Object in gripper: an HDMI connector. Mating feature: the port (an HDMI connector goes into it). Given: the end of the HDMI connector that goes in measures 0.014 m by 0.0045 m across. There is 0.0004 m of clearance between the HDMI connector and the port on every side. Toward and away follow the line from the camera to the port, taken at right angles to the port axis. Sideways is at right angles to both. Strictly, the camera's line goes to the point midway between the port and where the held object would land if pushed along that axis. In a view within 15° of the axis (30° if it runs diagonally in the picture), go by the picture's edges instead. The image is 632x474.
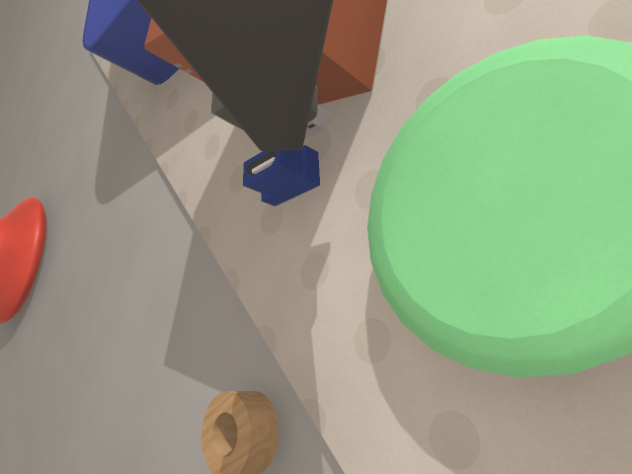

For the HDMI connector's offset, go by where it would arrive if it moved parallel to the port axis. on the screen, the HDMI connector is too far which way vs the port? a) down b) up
b
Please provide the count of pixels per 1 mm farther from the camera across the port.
1.7
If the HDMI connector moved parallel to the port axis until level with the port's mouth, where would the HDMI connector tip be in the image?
[319, 132]
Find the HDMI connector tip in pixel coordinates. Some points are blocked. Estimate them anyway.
[313, 129]
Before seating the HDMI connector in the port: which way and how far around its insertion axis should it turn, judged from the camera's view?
counterclockwise 4°
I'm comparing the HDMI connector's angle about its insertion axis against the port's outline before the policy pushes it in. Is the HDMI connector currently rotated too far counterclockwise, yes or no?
No.
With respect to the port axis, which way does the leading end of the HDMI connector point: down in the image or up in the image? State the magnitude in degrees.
0 degrees
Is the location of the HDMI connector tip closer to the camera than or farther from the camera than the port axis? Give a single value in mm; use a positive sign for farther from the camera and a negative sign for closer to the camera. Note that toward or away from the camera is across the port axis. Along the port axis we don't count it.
-20
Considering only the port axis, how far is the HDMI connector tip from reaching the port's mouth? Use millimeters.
2 mm
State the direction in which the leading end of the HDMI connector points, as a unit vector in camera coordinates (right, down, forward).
[0.67, 0.23, 0.70]
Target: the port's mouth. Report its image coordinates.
[260, 164]
